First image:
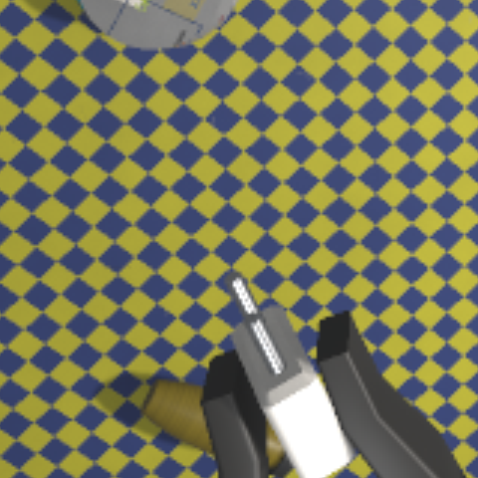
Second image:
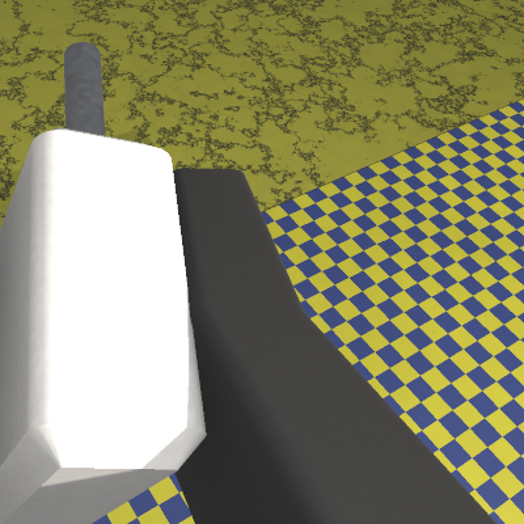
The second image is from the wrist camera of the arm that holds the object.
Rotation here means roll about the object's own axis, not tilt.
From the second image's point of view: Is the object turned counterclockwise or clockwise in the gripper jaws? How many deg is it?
clockwise, 15°

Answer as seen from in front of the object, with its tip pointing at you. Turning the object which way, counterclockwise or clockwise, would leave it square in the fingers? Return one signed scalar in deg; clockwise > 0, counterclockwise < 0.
15

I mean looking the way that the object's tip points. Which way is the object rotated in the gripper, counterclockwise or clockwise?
clockwise
